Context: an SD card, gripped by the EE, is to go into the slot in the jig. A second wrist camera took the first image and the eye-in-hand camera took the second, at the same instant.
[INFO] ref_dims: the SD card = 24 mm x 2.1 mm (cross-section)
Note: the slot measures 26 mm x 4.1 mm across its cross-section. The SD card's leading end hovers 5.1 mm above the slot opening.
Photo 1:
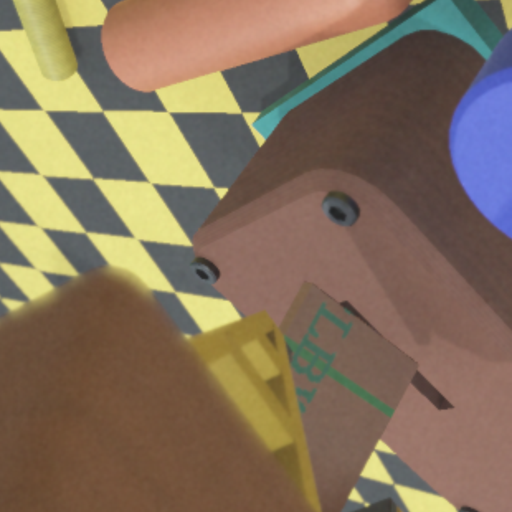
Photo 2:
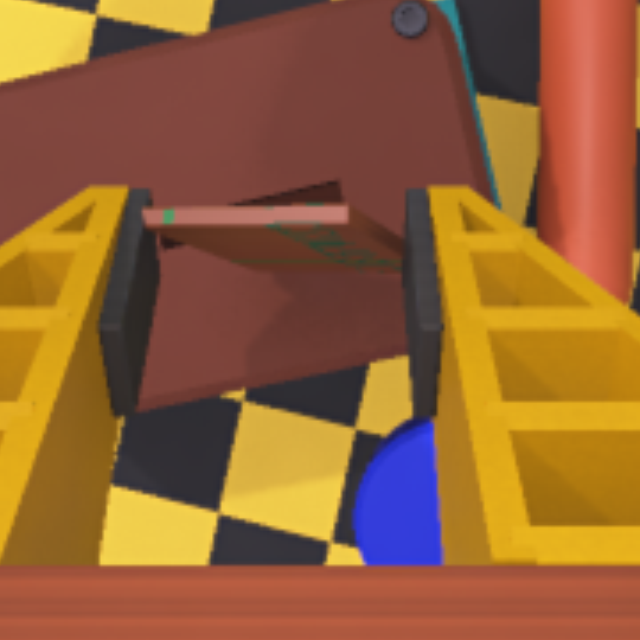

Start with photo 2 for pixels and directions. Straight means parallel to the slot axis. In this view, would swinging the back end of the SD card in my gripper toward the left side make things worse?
Yes
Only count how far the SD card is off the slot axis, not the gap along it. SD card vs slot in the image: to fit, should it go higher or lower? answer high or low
high
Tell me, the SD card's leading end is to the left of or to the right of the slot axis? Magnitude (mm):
right, 13.3 mm
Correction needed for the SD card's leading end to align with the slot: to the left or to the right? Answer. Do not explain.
left
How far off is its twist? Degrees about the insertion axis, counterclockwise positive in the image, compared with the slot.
-13
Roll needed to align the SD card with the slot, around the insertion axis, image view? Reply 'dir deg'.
ccw 13
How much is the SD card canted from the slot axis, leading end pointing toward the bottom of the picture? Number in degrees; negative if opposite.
13
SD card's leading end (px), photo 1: (365, 324)
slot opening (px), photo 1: (394, 357)
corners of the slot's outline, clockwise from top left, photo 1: (331, 305), (346, 300), (455, 408), (438, 410)
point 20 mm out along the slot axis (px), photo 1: (334, 460)
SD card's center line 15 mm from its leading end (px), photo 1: (314, 417)
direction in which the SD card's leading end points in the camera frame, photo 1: [0.47, -0.88, 0.09]
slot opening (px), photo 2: (249, 215)
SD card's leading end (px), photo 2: (342, 265)
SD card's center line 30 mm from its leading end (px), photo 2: (248, 219)
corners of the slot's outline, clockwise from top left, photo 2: (155, 221), (338, 179), (345, 209), (162, 250)
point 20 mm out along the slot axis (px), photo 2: (218, 219)
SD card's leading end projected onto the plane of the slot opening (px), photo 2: (346, 262)
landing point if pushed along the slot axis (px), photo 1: (381, 298)
